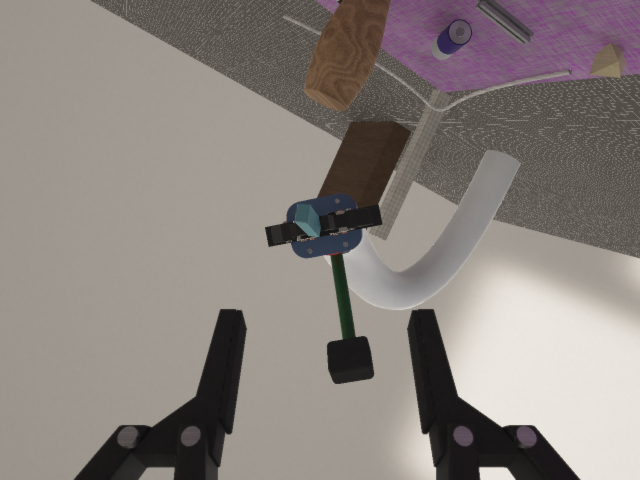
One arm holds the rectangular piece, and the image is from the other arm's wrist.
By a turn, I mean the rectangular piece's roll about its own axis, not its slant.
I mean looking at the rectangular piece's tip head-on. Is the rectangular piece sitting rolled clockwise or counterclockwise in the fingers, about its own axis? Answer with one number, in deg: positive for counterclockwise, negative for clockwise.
-19
